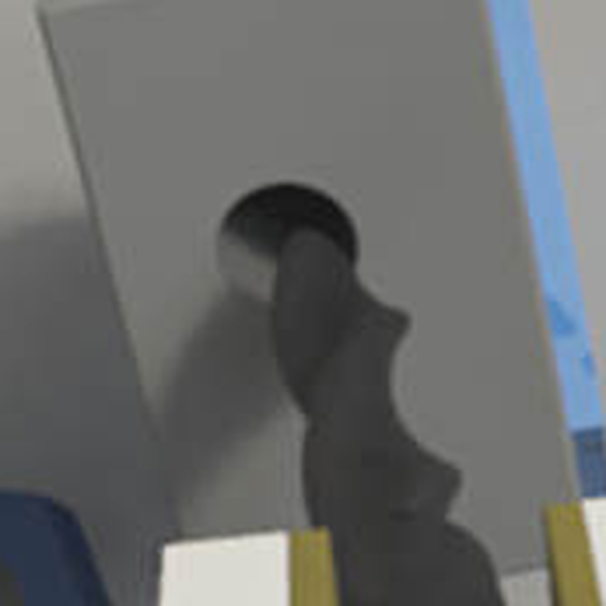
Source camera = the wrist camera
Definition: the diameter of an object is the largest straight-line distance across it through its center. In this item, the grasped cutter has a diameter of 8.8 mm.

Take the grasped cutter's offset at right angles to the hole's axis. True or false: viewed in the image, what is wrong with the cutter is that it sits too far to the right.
True

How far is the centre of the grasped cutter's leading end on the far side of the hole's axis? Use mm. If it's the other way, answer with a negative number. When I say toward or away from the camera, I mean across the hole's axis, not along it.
-0.7

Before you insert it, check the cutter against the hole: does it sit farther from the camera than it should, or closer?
Closer

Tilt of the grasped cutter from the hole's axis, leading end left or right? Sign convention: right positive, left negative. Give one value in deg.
-6

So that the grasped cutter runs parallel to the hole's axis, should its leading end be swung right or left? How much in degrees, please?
Right, 6°

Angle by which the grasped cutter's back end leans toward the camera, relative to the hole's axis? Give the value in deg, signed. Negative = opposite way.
+1
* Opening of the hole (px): (287, 249)
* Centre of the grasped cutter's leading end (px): (328, 284)
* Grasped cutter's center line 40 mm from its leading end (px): (405, 572)
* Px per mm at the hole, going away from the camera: 13.5
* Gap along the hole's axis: 7.3 mm
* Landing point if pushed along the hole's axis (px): (330, 242)
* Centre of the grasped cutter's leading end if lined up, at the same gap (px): (284, 291)
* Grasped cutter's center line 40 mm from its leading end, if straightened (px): (319, 587)
